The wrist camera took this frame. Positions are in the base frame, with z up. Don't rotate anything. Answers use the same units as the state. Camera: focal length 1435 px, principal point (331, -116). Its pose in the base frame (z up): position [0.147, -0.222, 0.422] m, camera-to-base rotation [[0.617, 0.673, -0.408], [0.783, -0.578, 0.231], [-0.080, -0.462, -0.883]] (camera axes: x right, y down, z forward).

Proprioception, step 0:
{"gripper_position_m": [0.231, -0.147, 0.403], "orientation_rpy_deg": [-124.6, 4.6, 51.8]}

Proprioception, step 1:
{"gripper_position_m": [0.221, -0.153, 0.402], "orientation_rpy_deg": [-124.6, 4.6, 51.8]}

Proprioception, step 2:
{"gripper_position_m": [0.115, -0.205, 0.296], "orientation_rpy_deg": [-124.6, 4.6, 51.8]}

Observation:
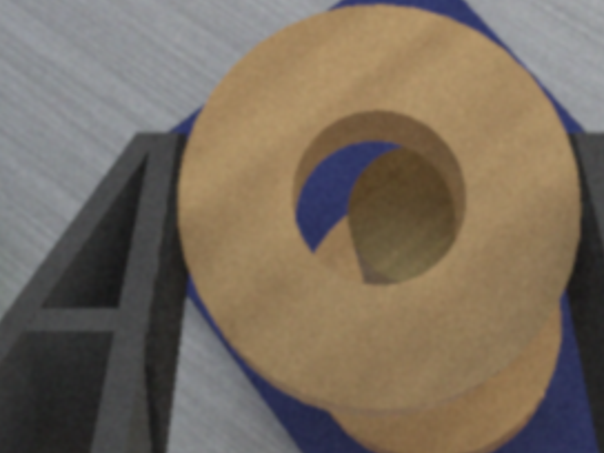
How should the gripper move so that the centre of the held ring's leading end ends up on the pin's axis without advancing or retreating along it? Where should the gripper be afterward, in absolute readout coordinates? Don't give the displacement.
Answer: [0.115, -0.201, 0.296]
